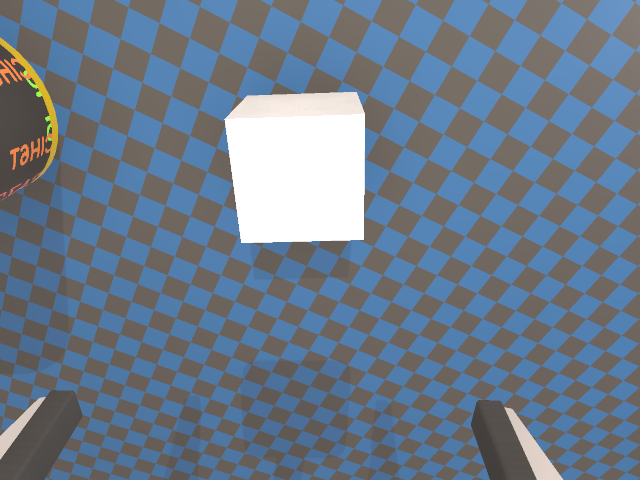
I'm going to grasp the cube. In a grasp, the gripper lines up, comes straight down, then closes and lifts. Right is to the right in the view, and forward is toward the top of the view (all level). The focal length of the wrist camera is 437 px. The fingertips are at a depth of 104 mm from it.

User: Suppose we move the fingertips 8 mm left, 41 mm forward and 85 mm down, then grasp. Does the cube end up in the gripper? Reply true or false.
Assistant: true
